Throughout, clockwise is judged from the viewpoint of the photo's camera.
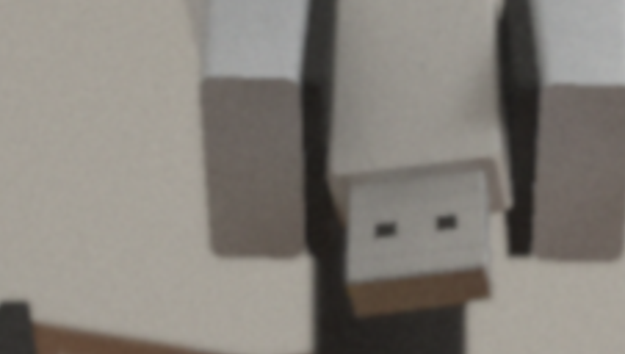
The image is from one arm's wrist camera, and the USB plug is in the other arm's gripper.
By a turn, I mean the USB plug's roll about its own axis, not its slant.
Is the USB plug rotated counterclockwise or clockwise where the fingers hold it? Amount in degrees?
counterclockwise, 11°
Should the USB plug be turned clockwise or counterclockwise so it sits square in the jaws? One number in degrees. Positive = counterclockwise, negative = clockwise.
-11
